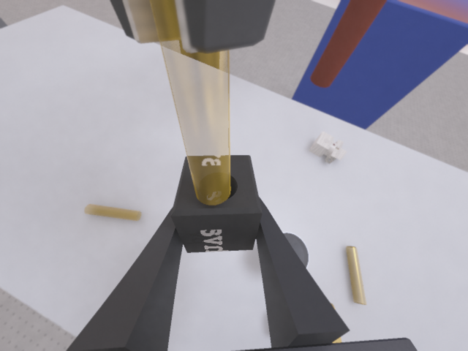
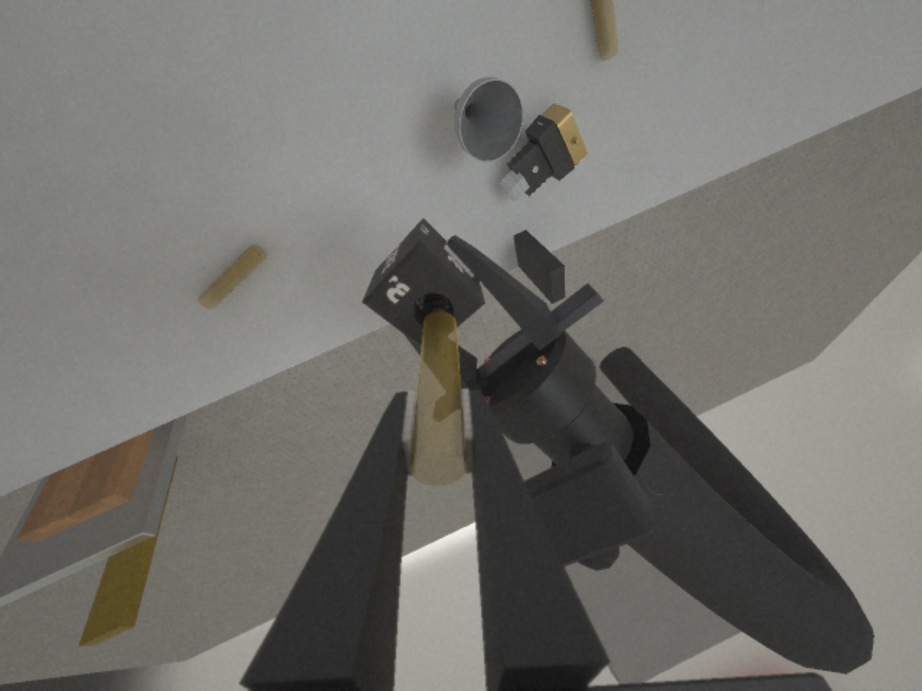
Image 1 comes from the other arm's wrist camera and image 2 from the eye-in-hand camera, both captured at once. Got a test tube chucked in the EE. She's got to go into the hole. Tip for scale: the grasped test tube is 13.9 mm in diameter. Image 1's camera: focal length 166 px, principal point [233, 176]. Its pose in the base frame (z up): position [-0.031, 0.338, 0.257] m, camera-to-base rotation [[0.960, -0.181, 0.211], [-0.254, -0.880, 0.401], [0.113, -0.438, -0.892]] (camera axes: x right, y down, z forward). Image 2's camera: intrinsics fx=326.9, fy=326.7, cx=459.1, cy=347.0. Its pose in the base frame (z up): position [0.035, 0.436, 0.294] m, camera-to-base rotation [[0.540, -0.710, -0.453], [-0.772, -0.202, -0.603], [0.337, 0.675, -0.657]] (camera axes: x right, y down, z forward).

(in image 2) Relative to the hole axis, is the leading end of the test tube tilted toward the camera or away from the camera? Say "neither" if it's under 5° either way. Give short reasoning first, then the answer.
Leading end at [440, 324]
50 mm back along its center line: [439, 410]
If it were straight, that would be at [440, 409]
The difference has a component of 1.1 px away from the camera
At about 2.41 px/mm, that's 1.1 / 2.41 = 0.5 mm
Its tail end leans asin(0.5 / 50) = 1° that way, so its leading end points toward the camera
Answer: neither
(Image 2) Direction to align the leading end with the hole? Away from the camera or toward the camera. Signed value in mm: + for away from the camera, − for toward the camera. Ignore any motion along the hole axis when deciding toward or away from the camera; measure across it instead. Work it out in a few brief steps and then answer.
Image 2: leading end at [440, 324], hole at [433, 311]
Image 1: leading end at [213, 192], hole at [218, 185]
Let g be the gap along the axis, d the offset away from image 2's camera, and s the offset to the right in image 2
s ≈ 2.8 mm
In image 2 it looks 5.3 mm out along the axis: 0.47 g + 0.88 d - 0.02 s = 5.3
In image 1 it looks -2.7 mm out along the axis: 0.67 g - 0.47 d - 0.57 s = -2.7
Solving: g = 1.9 mm, d = 5.1 mm
Answer: -5.1
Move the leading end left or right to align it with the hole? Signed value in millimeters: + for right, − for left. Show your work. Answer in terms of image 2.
Leading end at [440, 324], hole at [433, 311]
Gap along the axis ≈ 1.9 mm
Pushed straight in, it lands at [440, 322]
Its miss has a component of 6.7 px right
Scale that way ≈ 2.37 px/mm
Offset = 6.7 / 2.37 = 2.8 mm
Answer: -2.8
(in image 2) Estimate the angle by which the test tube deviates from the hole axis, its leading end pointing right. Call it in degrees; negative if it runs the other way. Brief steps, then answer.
Leading end at [440, 324]
50 mm back along its center line: [439, 410]
If it were straight, that would be at [440, 409]
The difference has a component of 1.7 px left
At about 3.36 px/mm, that's 1.7 / 3.36 = 0.5 mm
Its tail end leans asin(0.5 / 50) = 1° that way, so its leading end points right
Answer: +1
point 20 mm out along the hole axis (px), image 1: [215, 147]
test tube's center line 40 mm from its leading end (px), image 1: [200, 83]
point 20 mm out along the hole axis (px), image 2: [432, 337]
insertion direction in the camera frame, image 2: [-0.05, -0.56, 0.82]
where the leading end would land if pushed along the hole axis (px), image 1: [213, 195]
